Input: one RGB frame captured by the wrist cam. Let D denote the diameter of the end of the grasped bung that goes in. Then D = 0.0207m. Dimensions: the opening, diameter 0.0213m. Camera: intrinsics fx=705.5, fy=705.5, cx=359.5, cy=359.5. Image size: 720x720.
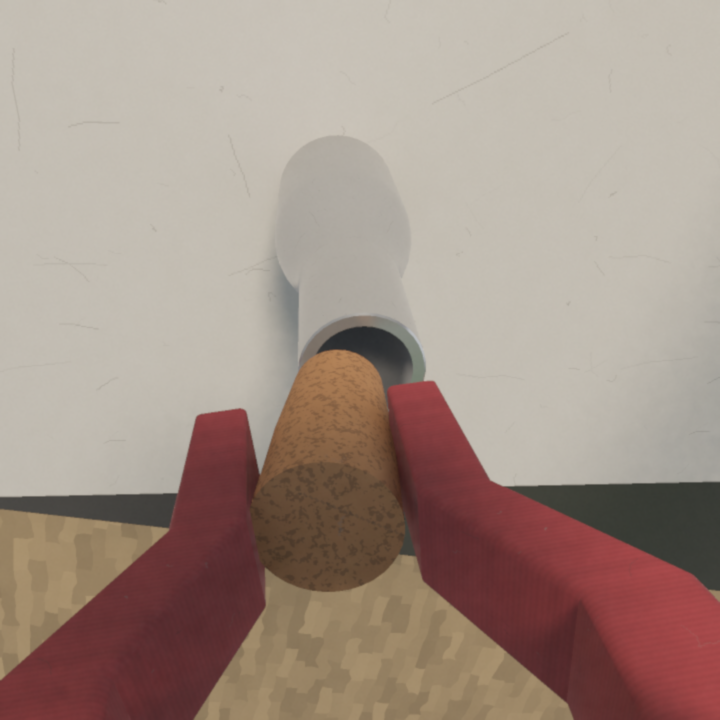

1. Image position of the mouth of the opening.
x=362, y=371
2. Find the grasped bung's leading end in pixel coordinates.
x=338, y=391
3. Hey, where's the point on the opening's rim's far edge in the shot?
x=366, y=413
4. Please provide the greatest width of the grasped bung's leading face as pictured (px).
89 px
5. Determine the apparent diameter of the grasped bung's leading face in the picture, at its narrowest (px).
80 px
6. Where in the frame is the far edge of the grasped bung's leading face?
x=342, y=430
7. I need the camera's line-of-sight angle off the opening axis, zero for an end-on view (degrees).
30°
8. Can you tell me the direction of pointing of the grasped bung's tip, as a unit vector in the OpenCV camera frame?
[0.01, -0.40, 0.92]
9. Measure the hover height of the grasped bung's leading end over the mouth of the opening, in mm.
9.9 mm
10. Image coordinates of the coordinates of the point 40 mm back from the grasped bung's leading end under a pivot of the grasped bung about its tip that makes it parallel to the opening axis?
x=350, y=535
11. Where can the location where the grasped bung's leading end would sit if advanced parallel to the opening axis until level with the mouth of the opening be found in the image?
x=336, y=366
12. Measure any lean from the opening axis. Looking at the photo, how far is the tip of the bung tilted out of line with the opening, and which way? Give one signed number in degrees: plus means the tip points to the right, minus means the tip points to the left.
4°
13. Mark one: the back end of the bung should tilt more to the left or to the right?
right
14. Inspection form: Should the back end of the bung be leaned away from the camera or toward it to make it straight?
The back end should be leaned 6° away from the camera.
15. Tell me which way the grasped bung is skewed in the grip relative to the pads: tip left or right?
right
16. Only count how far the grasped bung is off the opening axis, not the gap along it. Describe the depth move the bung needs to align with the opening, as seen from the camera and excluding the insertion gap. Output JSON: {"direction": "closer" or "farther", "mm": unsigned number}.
{"direction": "farther", "mm": 2.0}
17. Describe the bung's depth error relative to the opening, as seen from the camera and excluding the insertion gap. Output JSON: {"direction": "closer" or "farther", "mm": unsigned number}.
{"direction": "closer", "mm": 2.0}
